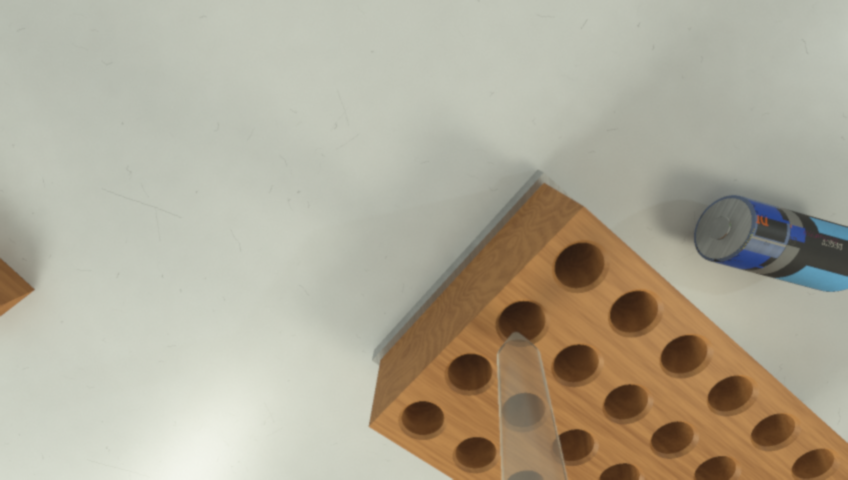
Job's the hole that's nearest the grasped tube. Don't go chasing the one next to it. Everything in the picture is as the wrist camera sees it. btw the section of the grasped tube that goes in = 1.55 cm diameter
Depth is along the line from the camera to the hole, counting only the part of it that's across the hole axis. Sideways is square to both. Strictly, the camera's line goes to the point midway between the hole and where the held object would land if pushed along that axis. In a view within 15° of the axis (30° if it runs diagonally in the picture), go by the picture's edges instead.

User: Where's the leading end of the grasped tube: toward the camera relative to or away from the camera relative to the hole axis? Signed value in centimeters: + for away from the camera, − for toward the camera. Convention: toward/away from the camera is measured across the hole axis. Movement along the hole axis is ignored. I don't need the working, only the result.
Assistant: 0.3

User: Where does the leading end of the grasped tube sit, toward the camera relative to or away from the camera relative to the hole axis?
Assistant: Away

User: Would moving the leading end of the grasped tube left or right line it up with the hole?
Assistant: Right

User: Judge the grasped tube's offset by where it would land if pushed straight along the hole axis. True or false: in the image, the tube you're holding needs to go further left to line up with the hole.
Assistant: False

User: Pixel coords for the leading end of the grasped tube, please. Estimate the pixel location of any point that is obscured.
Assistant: (516, 336)

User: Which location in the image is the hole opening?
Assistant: (522, 323)

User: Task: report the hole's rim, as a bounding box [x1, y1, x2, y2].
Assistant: [499, 302, 546, 344]

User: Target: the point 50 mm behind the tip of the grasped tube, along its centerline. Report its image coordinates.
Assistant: (529, 438)

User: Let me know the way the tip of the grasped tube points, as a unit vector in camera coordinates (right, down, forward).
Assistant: [0.16, -0.32, 0.94]

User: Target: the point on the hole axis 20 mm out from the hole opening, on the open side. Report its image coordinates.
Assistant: (536, 354)

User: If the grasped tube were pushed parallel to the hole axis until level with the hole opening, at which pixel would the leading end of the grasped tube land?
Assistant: (514, 333)

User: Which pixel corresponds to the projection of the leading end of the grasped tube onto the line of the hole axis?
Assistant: (524, 326)

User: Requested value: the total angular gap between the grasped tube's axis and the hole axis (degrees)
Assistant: 9°
